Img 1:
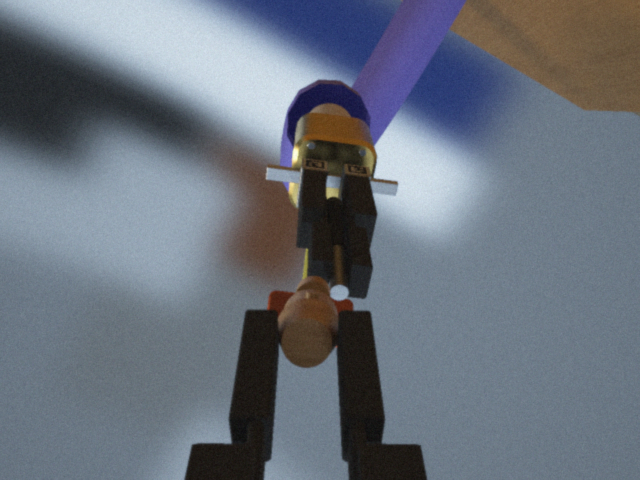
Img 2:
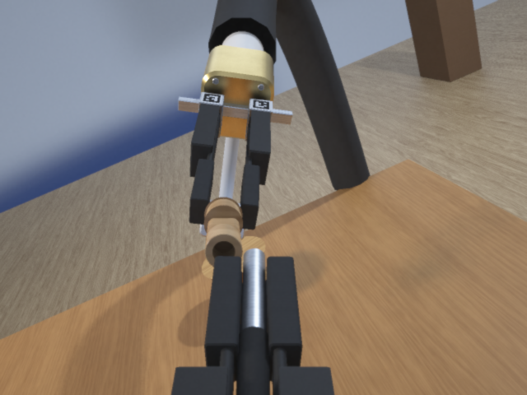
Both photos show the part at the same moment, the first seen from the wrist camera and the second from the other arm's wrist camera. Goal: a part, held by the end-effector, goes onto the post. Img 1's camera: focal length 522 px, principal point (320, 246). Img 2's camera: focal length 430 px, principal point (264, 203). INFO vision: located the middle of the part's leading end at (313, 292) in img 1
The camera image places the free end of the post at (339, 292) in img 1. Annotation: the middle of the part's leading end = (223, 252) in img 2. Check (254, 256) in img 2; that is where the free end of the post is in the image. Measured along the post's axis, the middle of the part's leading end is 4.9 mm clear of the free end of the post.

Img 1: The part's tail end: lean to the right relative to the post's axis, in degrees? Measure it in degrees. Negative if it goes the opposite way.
0
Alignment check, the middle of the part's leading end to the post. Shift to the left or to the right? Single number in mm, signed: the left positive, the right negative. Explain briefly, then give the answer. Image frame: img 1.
Leading end at (313, 292), post at (339, 292)
Gap along the axis ≈ 4.9 mm
Pushed straight on, it lands at (313, 286)
Its miss has a component of 25.6 px to the left
Scale that way ≈ 2.19 px/mm
Offset = 25.6 / 2.19 = 11.7 mm
Final answer: -11.7
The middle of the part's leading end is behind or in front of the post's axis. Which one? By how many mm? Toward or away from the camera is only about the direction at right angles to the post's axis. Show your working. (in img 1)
Leading end at (313, 292), post at (339, 292)
Gap along the axis ≈ 4.9 mm
Pushed straight on, it lands at (313, 286)
Its miss has a component of 7.2 px toward the viewer
Scale that way ≈ 1.82 px/mm
Offset = 7.2 / 1.82 = 4.0 mm
Final answer: in front, 4.0 mm
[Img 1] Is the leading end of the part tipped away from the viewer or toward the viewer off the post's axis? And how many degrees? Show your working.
If it were straight, the part would be seen about 35° from end-on
It's seen about 11° from end-on
Its tail end leans 35 - 11 = 24° toward the viewer, so its leading end points away from the viewer
Final answer: away, 24°
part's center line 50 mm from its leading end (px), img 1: (309, 318)
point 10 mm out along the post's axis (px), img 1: (340, 305)
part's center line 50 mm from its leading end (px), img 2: (223, 222)
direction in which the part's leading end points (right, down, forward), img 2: [0.09, 0.19, -0.98]
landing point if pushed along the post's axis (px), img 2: (223, 260)
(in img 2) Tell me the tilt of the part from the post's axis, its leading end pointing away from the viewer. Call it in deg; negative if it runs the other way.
-24
